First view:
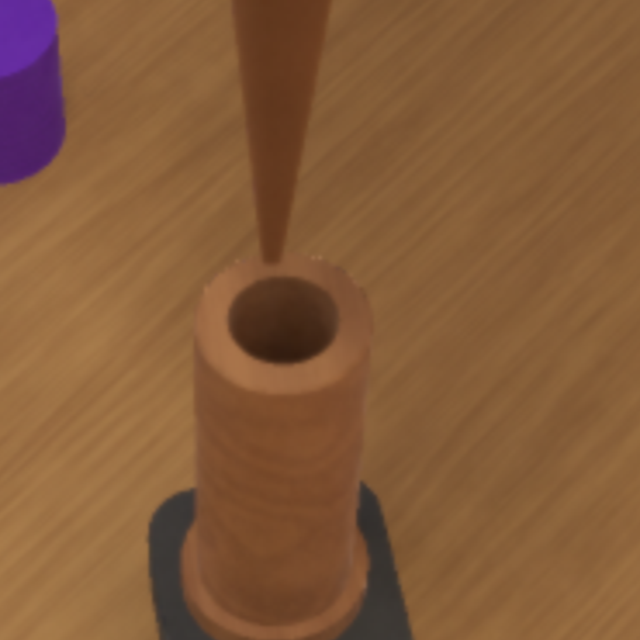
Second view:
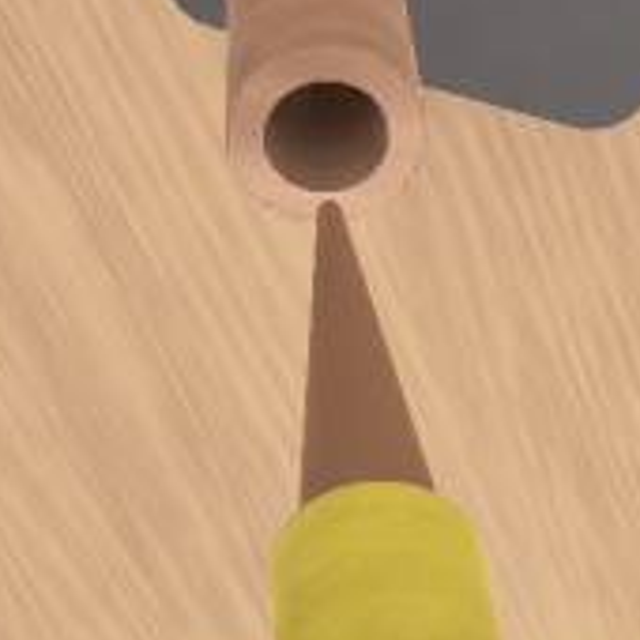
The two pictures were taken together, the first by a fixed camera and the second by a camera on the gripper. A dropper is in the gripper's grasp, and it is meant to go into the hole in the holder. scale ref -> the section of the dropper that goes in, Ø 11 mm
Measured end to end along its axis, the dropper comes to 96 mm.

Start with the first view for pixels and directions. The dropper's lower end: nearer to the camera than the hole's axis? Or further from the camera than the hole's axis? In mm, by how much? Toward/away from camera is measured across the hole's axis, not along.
Nearer, 1 mm

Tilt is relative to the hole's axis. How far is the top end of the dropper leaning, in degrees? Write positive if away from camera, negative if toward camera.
-1.6°

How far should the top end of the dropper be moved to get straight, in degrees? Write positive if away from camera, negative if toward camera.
+1.6°
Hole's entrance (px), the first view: [283, 319]
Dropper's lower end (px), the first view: [271, 257]
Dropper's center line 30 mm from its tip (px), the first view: [279, 52]
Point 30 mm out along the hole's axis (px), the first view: [290, 125]
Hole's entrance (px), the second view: [326, 137]
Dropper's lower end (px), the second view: [329, 210]
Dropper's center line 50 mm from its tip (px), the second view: [377, 580]
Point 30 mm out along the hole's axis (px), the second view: [339, 306]
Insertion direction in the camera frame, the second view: [0.03, -0.54, 0.84]
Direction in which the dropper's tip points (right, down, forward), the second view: [0.00, -0.55, 0.84]
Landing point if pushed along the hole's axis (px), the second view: [324, 152]
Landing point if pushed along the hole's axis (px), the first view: [269, 324]
